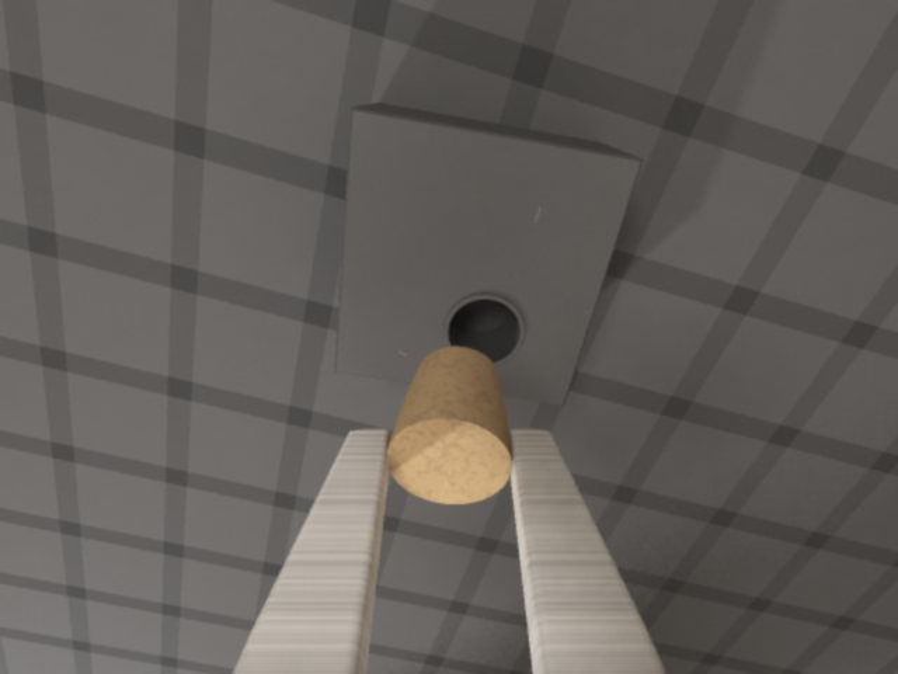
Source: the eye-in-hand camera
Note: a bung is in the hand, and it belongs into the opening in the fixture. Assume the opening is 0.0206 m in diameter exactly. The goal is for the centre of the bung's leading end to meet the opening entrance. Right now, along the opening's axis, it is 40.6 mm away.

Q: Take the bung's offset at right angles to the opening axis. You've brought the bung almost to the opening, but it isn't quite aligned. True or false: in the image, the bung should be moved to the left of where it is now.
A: False
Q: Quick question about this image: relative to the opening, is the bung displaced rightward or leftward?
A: It's displaced leftward.
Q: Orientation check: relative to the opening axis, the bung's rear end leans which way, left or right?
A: left
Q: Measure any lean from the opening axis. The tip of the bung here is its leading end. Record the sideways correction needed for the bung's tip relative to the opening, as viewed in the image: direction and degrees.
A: Left, 4.1°
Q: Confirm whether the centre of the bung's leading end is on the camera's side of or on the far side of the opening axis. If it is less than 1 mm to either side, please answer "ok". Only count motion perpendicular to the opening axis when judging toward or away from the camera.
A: camera's side
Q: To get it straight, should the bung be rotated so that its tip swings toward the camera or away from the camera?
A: Away from the camera
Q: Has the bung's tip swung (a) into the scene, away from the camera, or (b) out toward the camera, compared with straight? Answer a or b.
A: b
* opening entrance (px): [484, 332]
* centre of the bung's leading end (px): [457, 379]
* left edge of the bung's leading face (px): [417, 379]
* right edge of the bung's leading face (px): [499, 380]
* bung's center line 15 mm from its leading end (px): [451, 433]
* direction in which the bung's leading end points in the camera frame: [0.08, -0.57, 0.81]
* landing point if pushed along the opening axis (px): [458, 302]
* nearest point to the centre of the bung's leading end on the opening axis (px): [492, 417]
